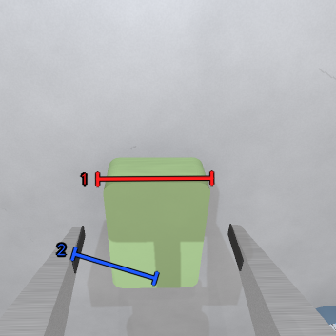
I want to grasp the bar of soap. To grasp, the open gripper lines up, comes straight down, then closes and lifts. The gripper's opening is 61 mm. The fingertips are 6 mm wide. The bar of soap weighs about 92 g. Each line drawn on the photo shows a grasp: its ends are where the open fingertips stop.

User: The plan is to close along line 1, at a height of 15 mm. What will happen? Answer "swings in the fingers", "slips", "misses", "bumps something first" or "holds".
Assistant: holds
